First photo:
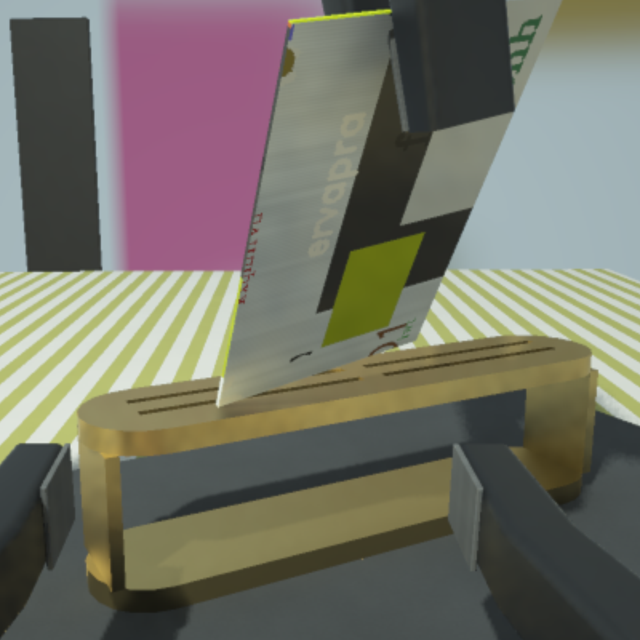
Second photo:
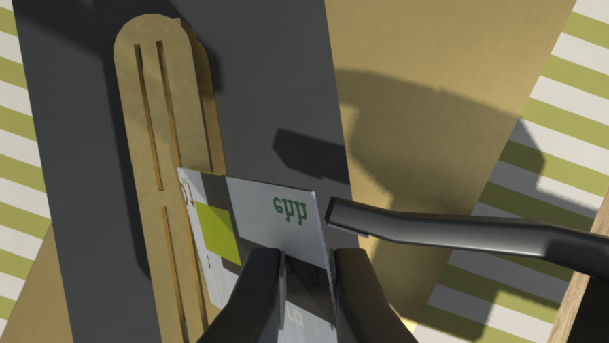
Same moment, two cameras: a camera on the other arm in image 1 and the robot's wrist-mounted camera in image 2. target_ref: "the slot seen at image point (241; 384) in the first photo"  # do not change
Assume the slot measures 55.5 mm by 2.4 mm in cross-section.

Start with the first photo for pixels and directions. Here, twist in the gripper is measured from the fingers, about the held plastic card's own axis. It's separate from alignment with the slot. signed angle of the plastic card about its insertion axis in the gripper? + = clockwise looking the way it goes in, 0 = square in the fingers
-13.5°

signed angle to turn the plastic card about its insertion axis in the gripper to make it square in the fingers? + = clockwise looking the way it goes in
+13.5°

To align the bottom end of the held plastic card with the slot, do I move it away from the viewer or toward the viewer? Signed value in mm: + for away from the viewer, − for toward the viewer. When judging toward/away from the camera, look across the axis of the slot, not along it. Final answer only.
3

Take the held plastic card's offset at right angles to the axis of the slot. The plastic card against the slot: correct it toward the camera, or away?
away

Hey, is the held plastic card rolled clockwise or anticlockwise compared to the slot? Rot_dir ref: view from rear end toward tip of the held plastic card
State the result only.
Anticlockwise

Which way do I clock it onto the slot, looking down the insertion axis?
Clockwise

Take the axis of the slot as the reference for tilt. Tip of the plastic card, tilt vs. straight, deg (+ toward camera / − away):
-32.8°

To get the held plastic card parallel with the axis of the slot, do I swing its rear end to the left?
Yes

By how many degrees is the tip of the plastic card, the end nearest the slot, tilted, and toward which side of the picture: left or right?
10.2° to the left
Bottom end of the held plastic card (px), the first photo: (322, 371)
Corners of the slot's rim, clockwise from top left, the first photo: (125, 400), (340, 368), (345, 370), (128, 403)
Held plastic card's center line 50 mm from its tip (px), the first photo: (378, 194)
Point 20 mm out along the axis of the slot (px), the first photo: (240, 300)
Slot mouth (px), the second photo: (175, 276)
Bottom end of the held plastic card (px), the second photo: (195, 236)
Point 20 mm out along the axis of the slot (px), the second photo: (161, 292)
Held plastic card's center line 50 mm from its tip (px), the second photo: (260, 265)
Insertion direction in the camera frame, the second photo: [0.00, -0.07, 1.00]
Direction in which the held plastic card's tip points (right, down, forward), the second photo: [-0.56, -0.07, 0.83]
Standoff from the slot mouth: 4 mm
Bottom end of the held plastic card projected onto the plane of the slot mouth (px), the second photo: (197, 234)
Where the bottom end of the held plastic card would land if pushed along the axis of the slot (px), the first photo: (322, 388)

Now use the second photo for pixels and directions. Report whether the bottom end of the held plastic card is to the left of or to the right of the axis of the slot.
Right
